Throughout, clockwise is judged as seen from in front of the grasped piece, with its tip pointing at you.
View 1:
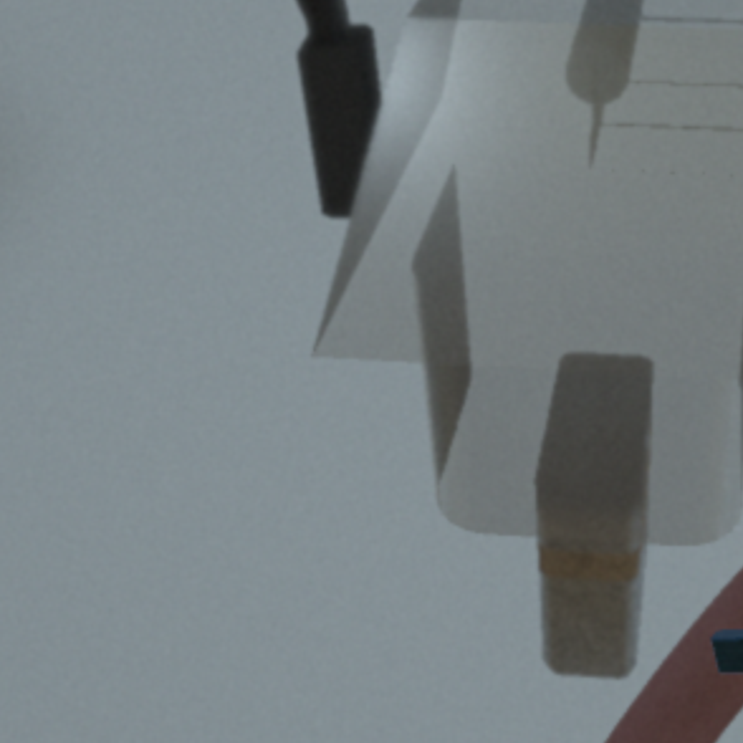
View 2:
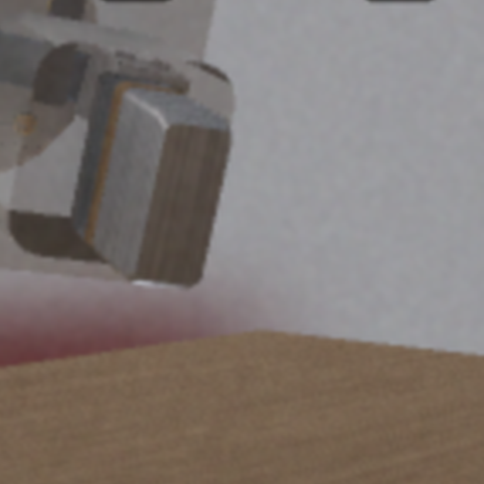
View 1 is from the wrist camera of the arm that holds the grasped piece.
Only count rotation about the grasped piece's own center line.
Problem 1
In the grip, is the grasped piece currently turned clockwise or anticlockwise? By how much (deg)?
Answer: 4.9° anticlockwise
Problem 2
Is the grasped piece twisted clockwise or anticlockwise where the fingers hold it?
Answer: anticlockwise
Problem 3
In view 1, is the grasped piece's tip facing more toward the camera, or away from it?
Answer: away
